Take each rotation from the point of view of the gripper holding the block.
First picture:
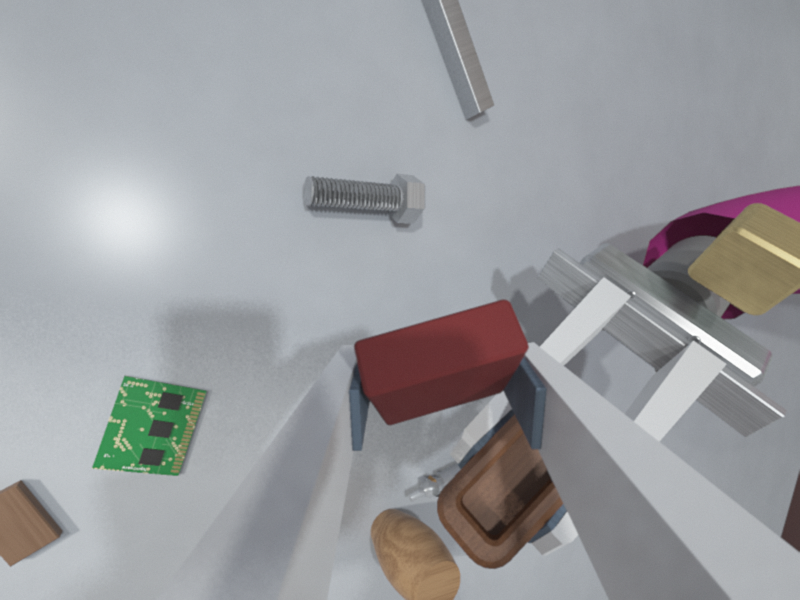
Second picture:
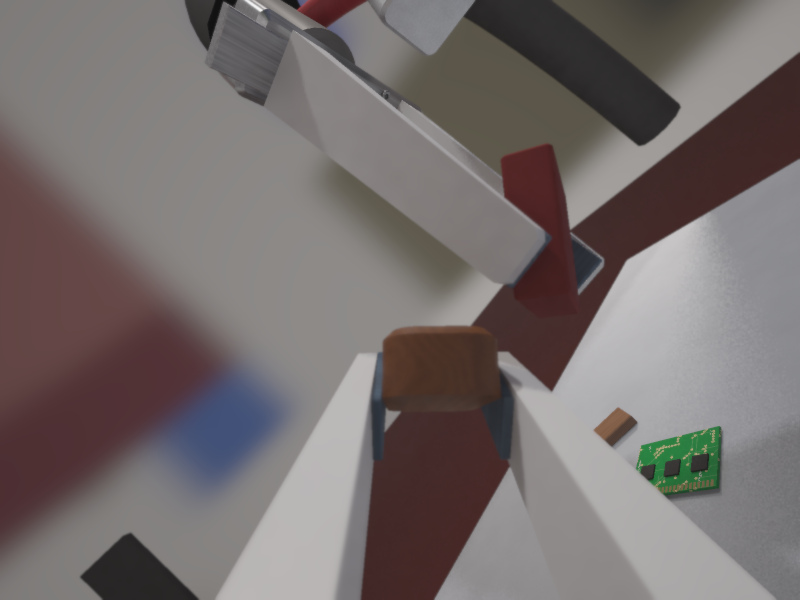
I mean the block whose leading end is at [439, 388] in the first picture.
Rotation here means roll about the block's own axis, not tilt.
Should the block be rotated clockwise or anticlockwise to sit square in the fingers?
Clockwise
